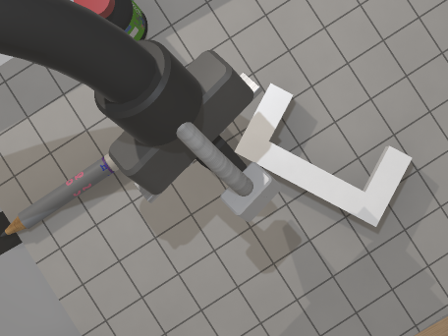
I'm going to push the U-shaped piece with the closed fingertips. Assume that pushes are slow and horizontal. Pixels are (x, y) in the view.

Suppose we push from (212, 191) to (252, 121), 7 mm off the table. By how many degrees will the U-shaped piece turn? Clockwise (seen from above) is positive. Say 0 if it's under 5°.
19
